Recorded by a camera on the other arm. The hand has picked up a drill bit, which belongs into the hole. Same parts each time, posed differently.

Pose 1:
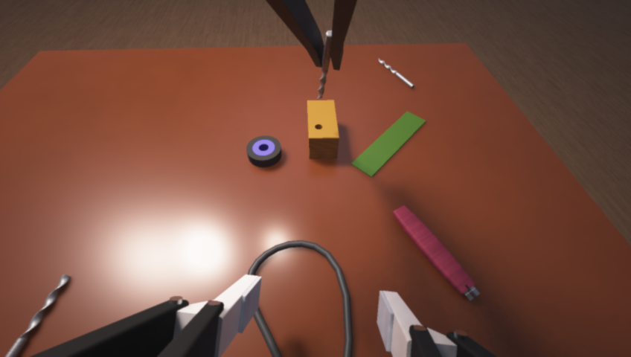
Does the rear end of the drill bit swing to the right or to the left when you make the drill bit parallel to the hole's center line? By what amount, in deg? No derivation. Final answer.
left, 4°
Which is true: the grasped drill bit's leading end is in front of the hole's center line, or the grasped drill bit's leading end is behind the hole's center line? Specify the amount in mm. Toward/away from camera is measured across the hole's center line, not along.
behind, 1.9 mm
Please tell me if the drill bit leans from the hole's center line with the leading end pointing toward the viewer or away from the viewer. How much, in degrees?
away, 21°
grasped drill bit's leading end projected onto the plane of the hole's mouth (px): (319, 125)
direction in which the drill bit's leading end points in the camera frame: [-0.10, 0.30, 0.95]

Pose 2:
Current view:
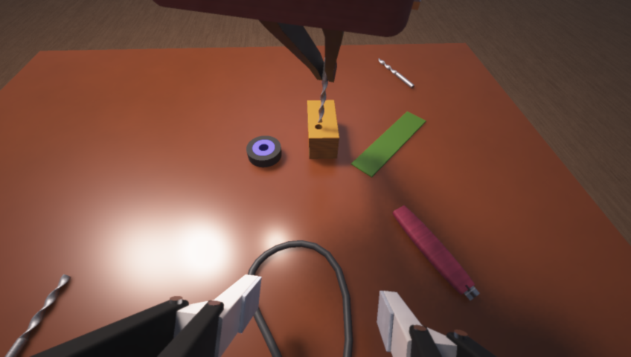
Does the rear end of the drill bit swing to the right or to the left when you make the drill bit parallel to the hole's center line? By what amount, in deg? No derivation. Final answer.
left, 5°
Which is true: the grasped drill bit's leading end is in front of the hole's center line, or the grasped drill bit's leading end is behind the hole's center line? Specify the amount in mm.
in front, 0.7 mm
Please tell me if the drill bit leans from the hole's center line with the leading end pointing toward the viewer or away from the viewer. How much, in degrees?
toward, 11°
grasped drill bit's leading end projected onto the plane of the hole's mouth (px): (319, 127)
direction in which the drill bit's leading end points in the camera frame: [-0.11, 0.76, 0.64]

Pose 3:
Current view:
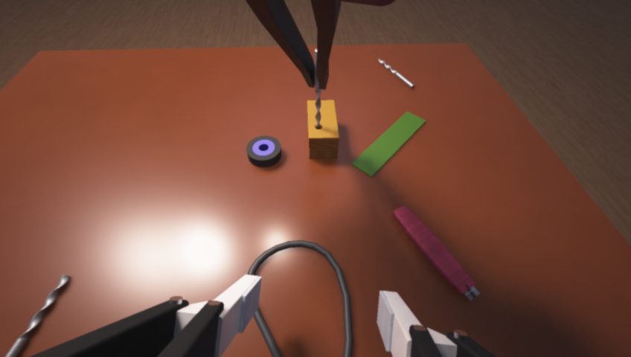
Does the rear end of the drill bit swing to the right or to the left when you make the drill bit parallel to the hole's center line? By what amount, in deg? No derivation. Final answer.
right, 1°
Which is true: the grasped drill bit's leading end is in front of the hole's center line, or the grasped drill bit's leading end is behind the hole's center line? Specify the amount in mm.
in front, 0.2 mm
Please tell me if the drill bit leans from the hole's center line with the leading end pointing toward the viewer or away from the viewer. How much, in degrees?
toward, 5°
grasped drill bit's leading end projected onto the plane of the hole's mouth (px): (318, 127)
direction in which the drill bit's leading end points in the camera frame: [-0.01, 0.69, 0.72]

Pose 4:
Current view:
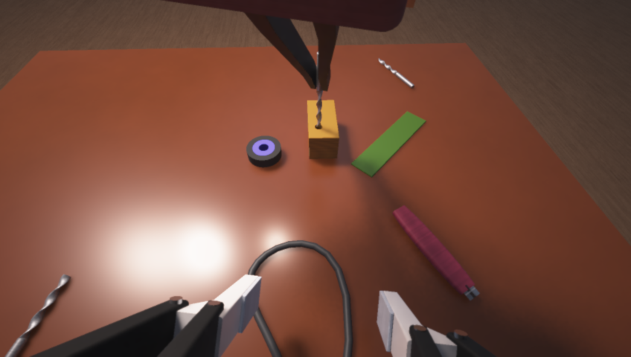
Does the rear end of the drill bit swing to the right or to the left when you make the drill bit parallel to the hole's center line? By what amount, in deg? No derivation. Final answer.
0°
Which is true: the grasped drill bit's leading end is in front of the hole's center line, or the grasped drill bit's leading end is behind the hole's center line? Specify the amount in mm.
0.0 mm
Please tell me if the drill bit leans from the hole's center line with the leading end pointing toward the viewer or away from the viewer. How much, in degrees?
0°
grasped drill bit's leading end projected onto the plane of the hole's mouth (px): (318, 126)
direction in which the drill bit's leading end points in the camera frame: [-0.03, 0.62, 0.78]

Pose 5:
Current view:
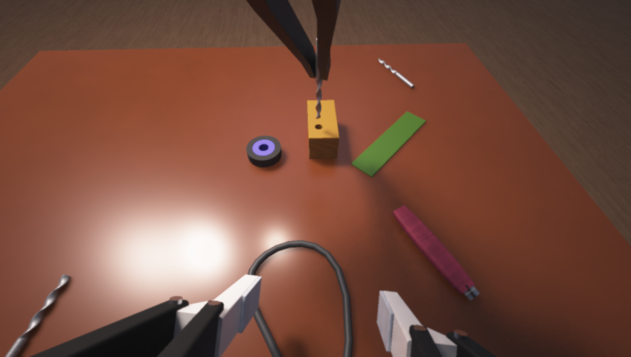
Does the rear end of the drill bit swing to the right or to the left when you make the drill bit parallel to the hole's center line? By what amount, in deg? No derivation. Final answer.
0°
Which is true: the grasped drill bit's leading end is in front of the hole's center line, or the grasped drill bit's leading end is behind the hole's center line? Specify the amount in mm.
in front, 2.3 mm
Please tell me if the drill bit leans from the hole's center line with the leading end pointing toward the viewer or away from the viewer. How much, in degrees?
0°
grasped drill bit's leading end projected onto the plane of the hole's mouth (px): (317, 128)
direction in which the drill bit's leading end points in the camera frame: [-0.03, 0.62, 0.78]

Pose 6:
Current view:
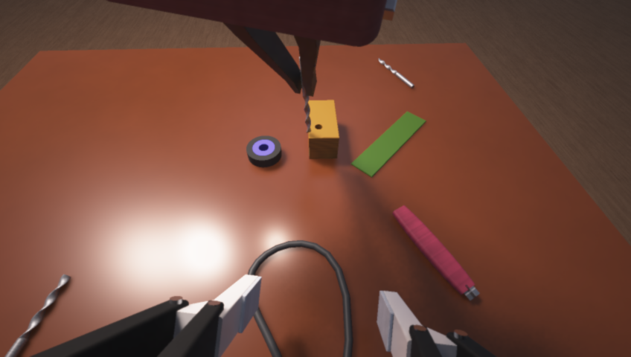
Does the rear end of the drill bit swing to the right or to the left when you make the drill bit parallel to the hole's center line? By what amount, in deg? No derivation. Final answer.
right, 3°
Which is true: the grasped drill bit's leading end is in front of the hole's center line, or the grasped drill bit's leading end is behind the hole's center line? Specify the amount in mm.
in front, 9.1 mm
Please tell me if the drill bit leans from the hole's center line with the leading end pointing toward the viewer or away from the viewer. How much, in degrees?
toward, 1°
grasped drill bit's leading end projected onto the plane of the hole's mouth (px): (308, 133)
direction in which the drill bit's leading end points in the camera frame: [0.03, 0.63, 0.78]

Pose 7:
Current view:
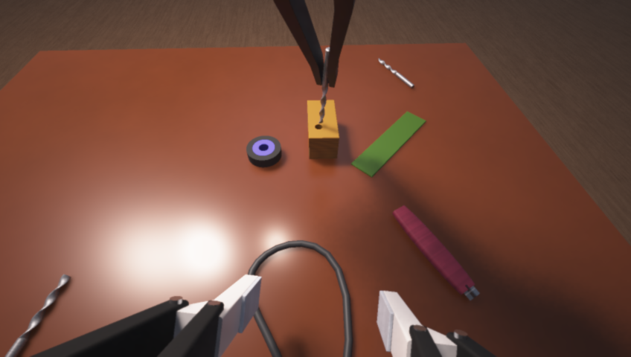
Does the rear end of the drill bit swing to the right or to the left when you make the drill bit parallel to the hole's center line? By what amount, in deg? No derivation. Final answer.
left, 4°
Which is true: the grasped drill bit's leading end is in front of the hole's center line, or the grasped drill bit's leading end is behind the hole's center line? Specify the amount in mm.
behind, 2.6 mm
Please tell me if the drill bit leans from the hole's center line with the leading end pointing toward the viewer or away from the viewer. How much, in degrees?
0°
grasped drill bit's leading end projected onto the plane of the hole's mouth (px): (320, 125)
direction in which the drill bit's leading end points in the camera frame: [-0.09, 0.61, 0.79]

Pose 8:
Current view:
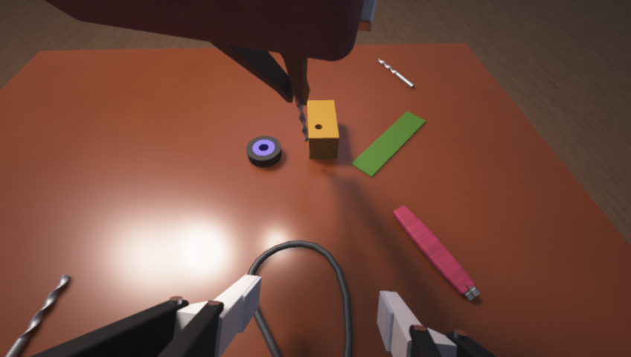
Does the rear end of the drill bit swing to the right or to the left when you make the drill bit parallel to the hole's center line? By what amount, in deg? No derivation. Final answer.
right, 8°
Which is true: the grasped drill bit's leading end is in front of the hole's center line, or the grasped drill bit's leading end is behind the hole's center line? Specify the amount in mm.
in front, 18.1 mm
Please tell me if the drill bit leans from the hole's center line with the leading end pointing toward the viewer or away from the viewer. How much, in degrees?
toward, 2°
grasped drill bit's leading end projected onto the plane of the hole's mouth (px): (306, 140)
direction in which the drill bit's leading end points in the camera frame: [0.11, 0.64, 0.76]
